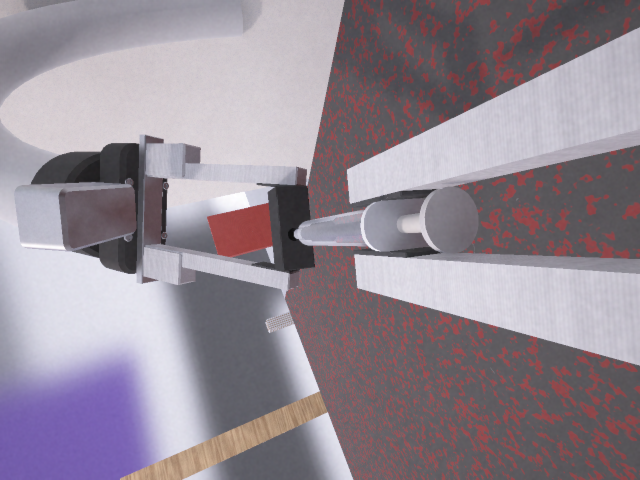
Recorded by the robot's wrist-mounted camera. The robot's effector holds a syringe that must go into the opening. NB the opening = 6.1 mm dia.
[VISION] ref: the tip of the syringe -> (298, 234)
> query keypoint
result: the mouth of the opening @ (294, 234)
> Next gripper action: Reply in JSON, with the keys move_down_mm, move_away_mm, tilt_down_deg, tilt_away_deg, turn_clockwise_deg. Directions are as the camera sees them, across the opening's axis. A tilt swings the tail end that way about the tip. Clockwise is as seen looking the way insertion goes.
{"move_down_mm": 0.0, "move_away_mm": 0.0, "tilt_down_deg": 0, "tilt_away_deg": 0, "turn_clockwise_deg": 0}
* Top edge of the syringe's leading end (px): (298, 228)
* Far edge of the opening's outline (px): (300, 233)
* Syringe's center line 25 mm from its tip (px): (317, 232)
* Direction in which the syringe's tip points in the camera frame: [-0.34, 0.01, 0.94]
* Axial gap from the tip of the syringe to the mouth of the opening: 0.7 cm
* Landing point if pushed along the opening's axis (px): (294, 234)
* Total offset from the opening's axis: 0.0 cm
